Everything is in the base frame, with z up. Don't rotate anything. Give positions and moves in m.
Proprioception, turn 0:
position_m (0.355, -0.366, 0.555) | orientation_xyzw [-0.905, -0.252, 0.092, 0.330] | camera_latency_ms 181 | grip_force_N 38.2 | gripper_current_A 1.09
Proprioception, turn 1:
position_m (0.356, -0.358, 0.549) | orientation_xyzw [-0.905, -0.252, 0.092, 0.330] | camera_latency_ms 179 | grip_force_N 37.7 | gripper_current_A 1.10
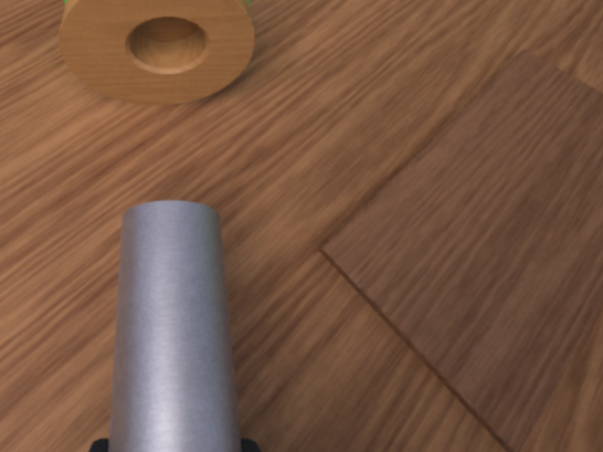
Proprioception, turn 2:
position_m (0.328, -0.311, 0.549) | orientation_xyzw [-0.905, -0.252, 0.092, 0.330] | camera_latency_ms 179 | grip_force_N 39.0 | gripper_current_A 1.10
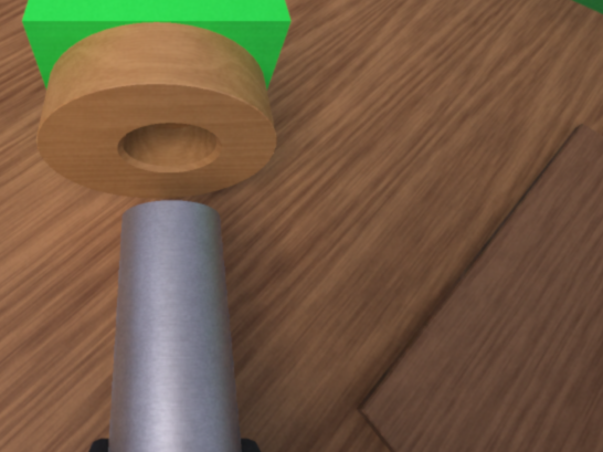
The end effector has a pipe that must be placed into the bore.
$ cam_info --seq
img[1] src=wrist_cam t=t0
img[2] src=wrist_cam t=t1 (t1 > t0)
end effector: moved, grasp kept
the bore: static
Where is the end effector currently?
(0.328, -0.311, 0.549)
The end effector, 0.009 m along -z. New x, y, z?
(0.328, -0.311, 0.540)
